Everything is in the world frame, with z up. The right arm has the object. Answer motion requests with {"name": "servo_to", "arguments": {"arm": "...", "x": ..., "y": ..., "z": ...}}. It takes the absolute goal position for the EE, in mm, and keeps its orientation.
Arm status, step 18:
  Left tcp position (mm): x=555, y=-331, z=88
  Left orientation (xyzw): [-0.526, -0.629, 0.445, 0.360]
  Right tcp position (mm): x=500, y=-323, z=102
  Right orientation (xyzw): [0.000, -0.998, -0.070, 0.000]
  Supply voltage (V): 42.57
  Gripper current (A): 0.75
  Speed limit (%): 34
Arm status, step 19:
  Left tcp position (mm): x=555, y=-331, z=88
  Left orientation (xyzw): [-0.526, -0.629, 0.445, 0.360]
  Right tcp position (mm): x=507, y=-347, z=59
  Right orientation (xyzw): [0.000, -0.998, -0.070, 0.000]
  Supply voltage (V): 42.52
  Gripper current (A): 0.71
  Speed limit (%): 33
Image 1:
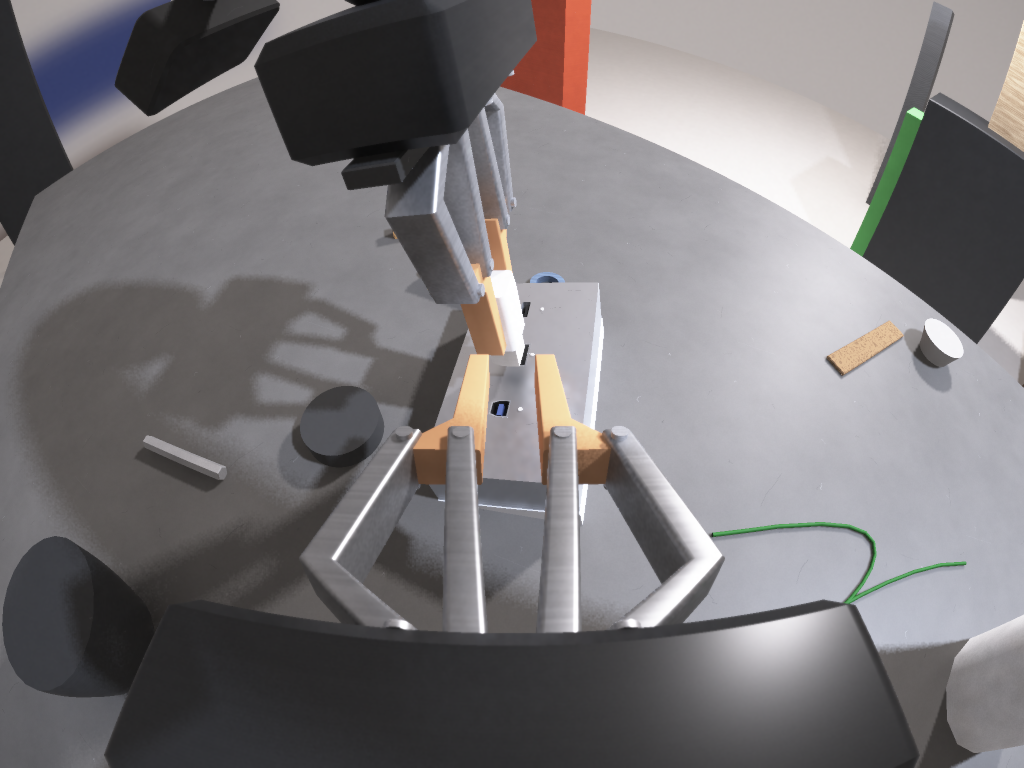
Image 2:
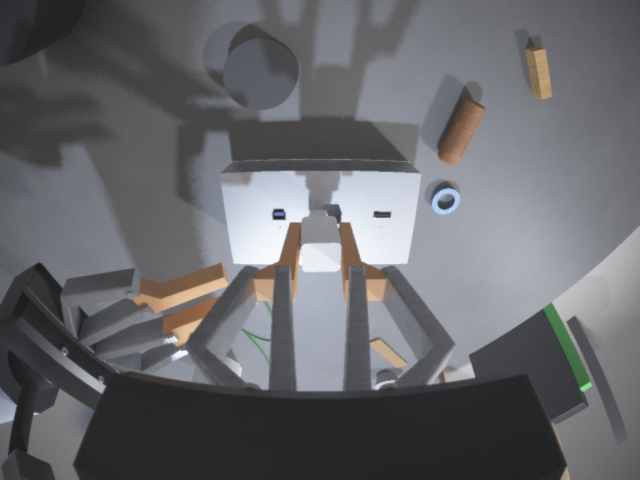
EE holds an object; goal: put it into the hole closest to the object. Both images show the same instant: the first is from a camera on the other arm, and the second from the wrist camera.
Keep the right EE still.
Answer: {"name": "servo_to", "arguments": {"arm": "right", "x": 507, "y": -347, "z": 59}}
